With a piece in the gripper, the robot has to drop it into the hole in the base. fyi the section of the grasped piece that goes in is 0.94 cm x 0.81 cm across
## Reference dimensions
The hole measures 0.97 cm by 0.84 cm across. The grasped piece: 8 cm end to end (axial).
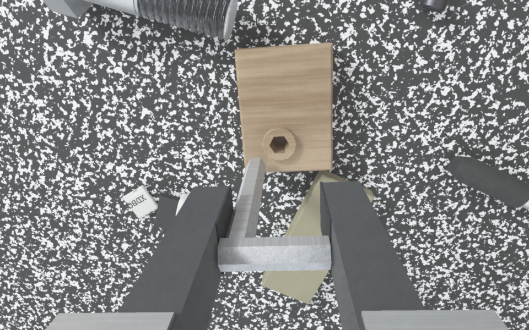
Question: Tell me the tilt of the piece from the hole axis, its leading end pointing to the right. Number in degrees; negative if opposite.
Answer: 0

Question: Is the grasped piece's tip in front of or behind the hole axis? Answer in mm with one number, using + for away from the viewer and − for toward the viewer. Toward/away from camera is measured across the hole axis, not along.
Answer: 11.0

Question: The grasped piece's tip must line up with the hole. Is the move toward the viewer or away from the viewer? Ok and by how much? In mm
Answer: toward, 11.0 mm

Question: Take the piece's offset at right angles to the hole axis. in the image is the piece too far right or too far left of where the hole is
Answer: too far left

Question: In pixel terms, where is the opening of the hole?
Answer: x=279, y=144

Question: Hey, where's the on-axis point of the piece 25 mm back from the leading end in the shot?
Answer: x=251, y=185

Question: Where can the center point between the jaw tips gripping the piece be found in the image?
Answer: x=276, y=206

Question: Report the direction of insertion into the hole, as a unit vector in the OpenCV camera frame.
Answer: [0.06, -0.35, 0.94]

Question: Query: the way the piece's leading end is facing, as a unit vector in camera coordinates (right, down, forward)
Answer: [0.06, -0.35, 0.94]

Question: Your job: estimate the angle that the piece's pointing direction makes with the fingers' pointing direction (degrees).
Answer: 0°

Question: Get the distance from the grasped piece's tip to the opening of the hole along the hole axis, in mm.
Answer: 2.5 mm

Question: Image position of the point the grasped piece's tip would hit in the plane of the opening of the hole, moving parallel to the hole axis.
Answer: x=256, y=163

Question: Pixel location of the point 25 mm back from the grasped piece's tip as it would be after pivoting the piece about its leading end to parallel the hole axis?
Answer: x=251, y=185
